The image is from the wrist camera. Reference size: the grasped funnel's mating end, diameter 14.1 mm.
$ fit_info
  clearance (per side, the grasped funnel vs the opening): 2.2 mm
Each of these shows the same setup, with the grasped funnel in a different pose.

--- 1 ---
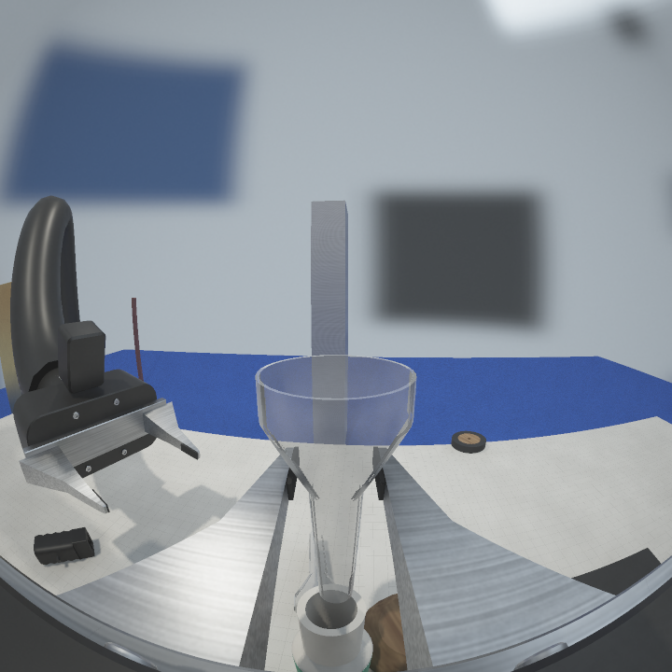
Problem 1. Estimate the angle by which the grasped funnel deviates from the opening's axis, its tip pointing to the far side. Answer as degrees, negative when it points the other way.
0
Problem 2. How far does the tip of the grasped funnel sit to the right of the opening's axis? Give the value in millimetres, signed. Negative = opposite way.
1.7
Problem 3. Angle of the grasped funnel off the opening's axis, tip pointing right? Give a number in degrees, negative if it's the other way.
0
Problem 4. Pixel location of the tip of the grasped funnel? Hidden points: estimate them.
(336, 590)
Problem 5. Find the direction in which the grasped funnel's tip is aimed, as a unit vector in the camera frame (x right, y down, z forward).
[0.00, 0.99, 0.15]
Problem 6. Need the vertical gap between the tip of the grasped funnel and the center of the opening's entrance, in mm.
10.5 mm

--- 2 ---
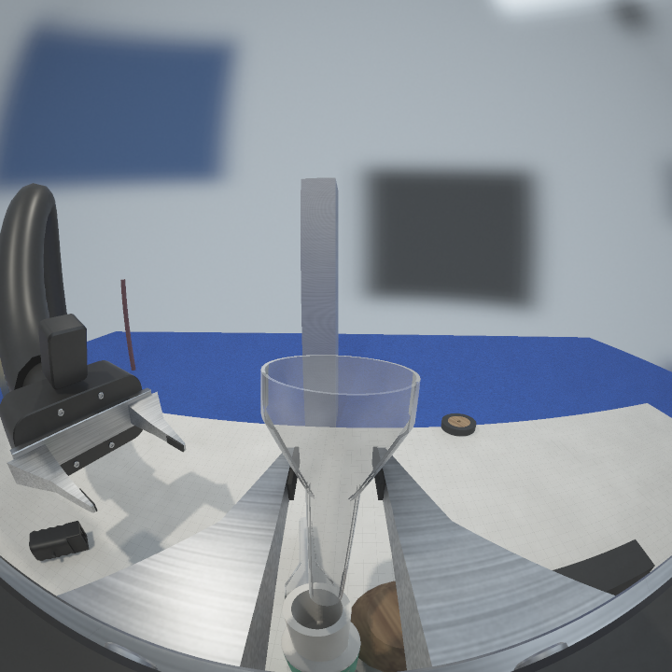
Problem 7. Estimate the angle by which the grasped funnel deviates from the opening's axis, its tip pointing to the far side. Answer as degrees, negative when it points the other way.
-6
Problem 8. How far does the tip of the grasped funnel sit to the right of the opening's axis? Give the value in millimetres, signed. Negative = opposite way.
3.5
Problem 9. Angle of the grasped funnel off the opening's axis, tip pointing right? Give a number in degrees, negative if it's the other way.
-4
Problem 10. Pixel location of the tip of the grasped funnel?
(326, 593)
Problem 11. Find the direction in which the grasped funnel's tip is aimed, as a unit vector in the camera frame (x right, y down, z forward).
[-0.06, 0.99, 0.13]
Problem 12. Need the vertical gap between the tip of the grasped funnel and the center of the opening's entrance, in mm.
11.8 mm

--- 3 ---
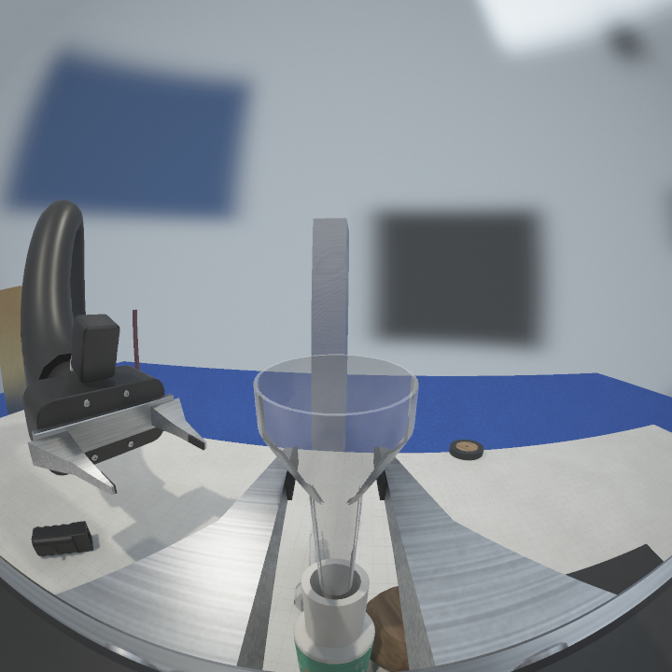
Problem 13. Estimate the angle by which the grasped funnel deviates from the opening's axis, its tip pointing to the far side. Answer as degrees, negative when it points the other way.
8
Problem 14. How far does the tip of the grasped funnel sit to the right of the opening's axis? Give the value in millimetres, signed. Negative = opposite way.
0.2
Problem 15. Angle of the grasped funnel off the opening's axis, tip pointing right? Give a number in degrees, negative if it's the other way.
1
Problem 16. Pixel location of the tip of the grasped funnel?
(335, 582)
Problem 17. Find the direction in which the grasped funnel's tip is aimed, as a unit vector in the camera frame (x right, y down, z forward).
[0.00, 0.97, 0.23]
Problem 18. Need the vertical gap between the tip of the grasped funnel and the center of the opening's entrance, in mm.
3.1 mm

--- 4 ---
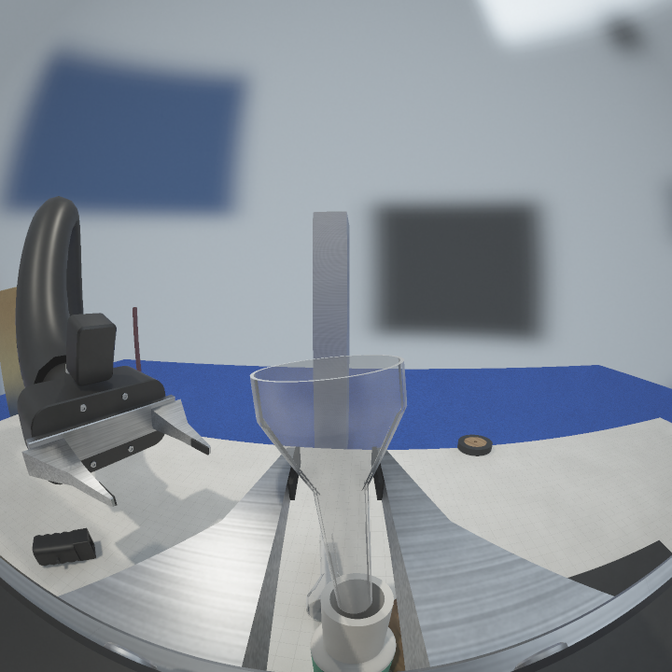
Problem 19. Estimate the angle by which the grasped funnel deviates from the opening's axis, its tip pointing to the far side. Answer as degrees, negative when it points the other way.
-3
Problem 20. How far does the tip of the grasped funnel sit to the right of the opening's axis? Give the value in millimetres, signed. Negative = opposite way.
-0.8
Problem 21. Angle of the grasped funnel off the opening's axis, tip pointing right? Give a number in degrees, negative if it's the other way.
6
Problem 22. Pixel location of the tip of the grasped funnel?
(354, 601)
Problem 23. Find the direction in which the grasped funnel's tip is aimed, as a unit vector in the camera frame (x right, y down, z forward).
[0.10, 0.99, 0.04]
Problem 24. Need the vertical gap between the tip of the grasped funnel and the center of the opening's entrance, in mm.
3.1 mm

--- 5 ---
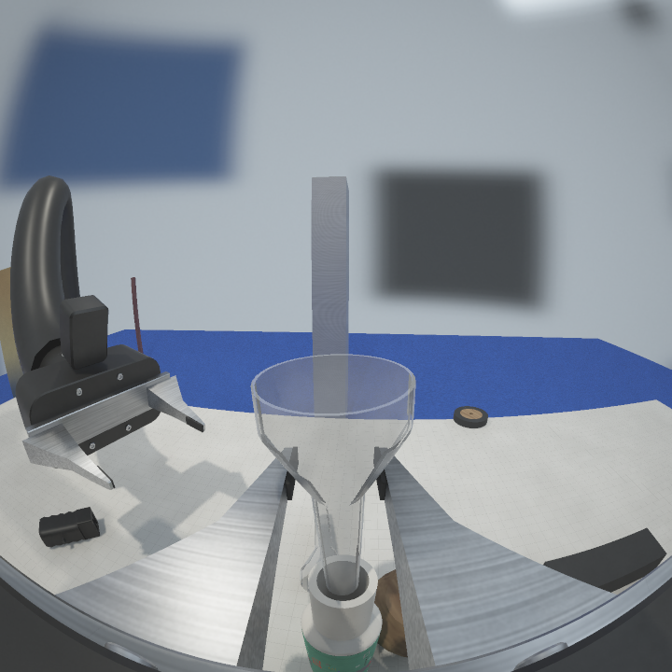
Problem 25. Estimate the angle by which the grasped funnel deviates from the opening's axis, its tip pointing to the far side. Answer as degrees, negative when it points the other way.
0
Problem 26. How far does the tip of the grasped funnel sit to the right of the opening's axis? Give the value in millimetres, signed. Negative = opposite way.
-0.2
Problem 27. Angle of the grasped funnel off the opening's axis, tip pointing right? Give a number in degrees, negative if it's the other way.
2
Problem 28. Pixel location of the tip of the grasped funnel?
(342, 582)
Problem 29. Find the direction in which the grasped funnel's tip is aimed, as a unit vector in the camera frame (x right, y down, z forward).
[0.04, 0.97, 0.23]
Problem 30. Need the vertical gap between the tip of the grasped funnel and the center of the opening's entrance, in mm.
0.4 mm

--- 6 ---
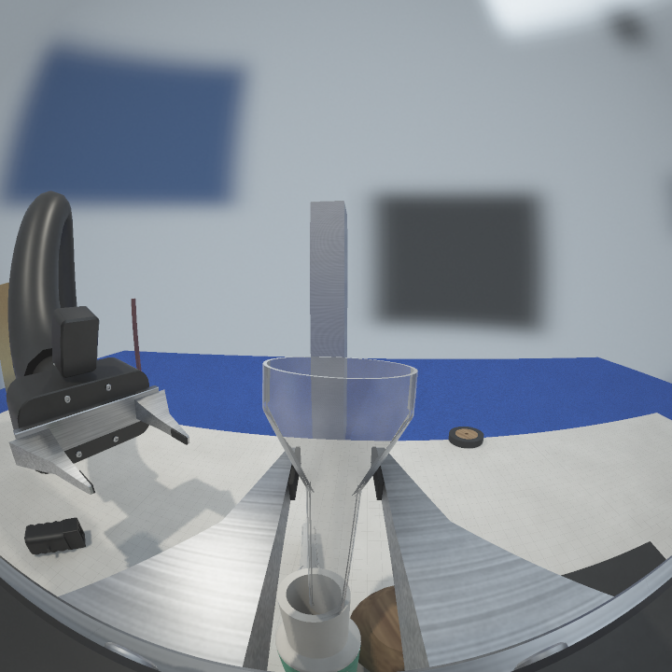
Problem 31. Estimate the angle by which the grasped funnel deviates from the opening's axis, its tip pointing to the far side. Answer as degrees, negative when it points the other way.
-6
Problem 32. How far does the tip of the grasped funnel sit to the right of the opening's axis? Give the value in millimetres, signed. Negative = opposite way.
4.2
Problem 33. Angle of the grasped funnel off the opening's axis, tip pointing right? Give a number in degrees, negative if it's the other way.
-3
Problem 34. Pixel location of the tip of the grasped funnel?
(327, 602)
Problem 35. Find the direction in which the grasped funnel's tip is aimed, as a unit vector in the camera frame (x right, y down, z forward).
[-0.05, 1.00, 0.04]
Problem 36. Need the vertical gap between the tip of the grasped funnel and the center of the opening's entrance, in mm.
1.0 mm

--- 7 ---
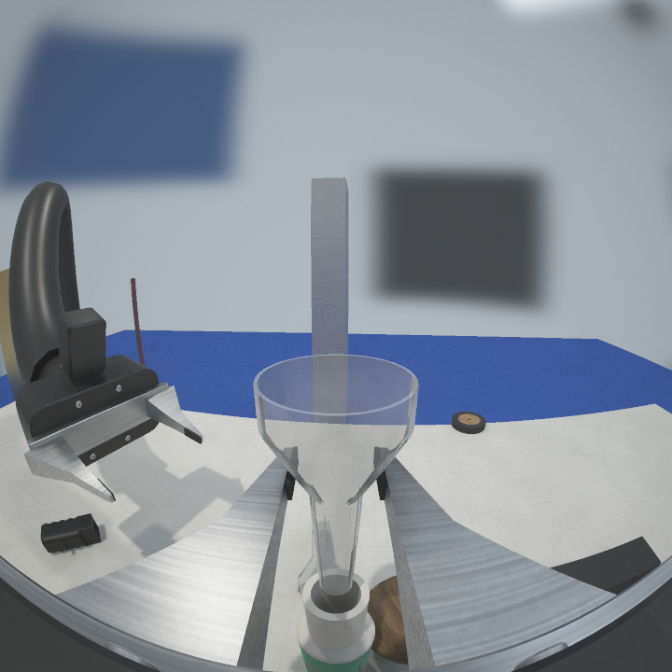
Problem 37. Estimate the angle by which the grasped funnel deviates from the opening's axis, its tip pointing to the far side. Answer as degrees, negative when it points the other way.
0
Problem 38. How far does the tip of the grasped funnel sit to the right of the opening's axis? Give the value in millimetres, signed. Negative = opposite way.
0.0
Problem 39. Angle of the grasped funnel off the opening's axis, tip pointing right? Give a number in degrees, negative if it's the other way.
0
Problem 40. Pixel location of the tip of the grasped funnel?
(335, 582)
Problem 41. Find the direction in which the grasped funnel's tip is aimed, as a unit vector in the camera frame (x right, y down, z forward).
[0.00, 0.97, 0.23]
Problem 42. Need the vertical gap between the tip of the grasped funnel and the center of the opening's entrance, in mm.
8.5 mm

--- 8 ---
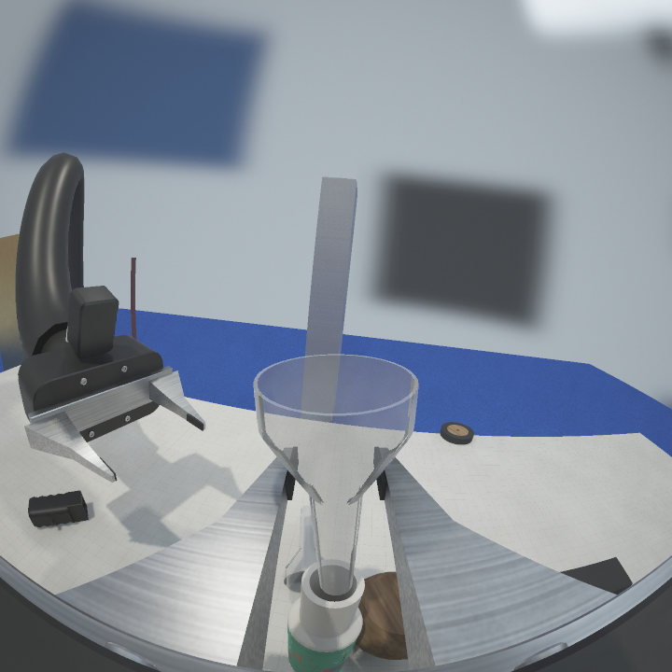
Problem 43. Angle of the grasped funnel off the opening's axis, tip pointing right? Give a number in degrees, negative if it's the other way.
6
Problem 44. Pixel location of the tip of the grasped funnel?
(335, 582)
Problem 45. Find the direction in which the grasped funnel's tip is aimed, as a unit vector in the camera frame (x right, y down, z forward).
[0.00, 0.97, 0.23]
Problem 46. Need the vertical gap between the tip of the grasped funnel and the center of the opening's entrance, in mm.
11.6 mm
